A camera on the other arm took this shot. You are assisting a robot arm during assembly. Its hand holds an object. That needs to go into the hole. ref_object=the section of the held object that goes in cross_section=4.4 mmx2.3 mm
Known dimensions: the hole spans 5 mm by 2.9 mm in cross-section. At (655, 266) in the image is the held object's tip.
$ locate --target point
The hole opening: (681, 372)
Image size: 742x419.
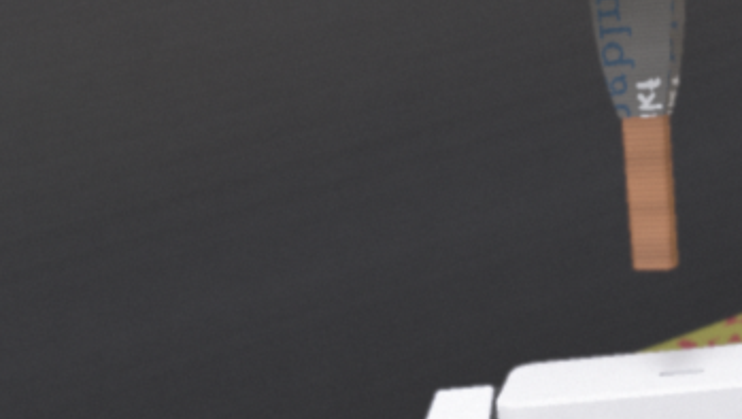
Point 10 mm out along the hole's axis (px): (674, 281)
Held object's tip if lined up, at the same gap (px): (672, 261)

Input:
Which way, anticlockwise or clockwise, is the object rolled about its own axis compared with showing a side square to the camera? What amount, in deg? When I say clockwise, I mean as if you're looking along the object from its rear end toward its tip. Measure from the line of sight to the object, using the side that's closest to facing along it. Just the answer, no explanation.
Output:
Clockwise, 20°

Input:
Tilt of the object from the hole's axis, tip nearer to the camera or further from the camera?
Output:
Further

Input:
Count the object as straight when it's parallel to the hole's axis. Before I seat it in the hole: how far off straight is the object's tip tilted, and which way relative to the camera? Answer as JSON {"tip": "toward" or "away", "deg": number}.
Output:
{"tip": "away", "deg": 6}

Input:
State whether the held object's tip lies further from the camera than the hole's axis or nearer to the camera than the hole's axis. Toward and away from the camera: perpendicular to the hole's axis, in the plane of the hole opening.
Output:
Nearer

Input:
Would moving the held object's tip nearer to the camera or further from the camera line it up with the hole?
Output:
Further

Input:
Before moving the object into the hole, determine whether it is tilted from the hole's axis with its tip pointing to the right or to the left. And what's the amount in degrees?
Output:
Left, 1°
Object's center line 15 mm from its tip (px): (645, 117)
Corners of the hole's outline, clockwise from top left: (658, 372), (703, 367), (705, 373), (659, 377)
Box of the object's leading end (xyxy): [632, 264, 678, 269]

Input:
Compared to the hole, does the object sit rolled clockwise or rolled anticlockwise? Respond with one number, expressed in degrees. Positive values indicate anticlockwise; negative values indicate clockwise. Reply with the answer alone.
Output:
-21

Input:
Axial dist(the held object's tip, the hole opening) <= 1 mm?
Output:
No
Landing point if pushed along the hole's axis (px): (664, 379)
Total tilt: 6°
